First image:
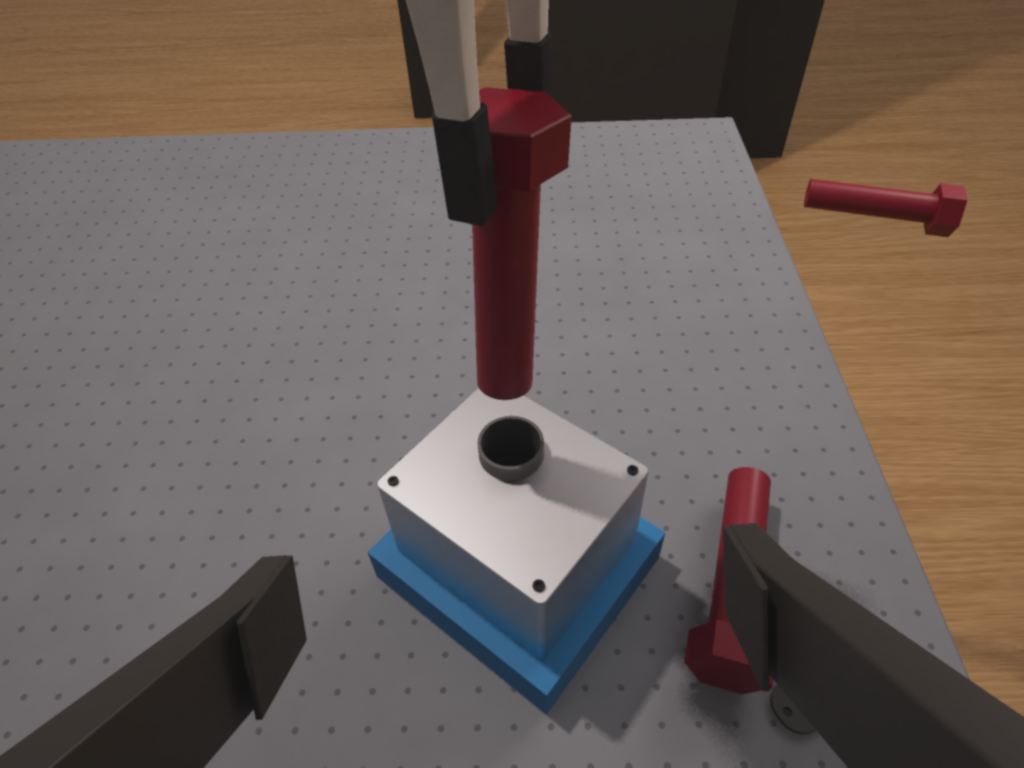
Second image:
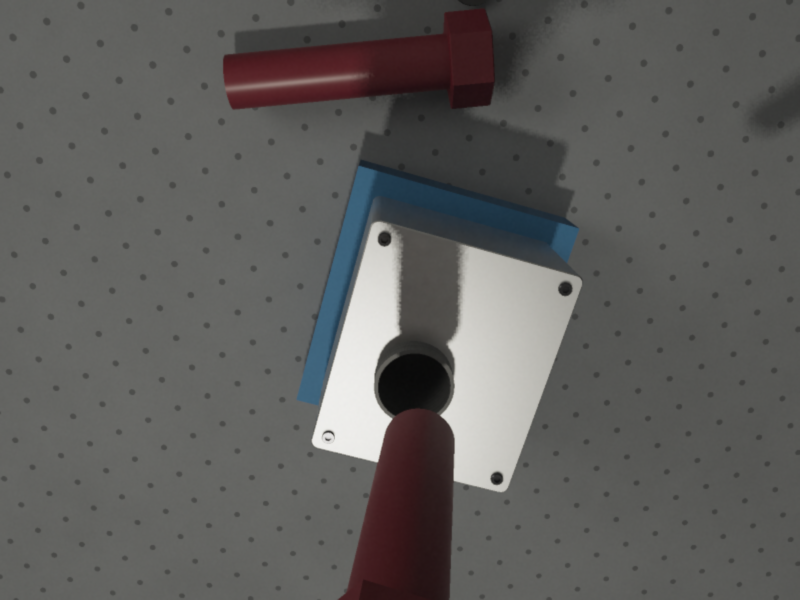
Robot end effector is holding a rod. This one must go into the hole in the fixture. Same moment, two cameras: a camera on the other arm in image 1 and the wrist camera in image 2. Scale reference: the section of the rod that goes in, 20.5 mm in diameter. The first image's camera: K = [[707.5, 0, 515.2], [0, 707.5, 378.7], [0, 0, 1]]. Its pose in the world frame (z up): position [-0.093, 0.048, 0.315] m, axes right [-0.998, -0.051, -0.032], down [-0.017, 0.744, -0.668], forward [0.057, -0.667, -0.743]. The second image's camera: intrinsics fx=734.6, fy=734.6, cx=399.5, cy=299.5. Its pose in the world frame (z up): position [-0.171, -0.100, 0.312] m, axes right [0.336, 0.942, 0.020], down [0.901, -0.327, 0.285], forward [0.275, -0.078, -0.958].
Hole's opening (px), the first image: (510, 441)
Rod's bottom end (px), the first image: (504, 380)
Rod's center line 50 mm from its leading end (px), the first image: (505, 265)
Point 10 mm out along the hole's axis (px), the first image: (509, 426)
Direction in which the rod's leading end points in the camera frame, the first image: [-0.01, 0.74, 0.67]
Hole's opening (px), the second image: (414, 387)
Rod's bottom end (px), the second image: (419, 441)
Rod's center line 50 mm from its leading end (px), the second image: (405, 546)
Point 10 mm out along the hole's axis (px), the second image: (415, 400)
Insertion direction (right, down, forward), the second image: [-0.02, -0.29, 0.96]
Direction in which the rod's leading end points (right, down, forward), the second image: [0.09, -0.28, 0.96]
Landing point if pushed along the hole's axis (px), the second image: (414, 390)
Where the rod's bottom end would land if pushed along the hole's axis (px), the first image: (508, 441)
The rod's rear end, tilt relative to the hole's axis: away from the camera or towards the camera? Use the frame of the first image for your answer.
Away
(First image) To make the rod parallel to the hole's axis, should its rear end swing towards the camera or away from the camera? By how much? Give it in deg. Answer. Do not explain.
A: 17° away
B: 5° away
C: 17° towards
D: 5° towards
D
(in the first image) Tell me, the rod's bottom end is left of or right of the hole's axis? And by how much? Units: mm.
Left, 1 mm
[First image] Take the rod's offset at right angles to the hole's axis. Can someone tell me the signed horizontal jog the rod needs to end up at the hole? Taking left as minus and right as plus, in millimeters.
+1 mm
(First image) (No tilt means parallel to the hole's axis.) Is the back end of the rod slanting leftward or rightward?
It slants rightward.
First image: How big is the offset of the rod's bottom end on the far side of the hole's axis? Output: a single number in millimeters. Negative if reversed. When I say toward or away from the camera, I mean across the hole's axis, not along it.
0
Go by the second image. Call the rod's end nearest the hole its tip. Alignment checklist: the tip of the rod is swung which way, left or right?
right
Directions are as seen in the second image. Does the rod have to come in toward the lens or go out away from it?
in
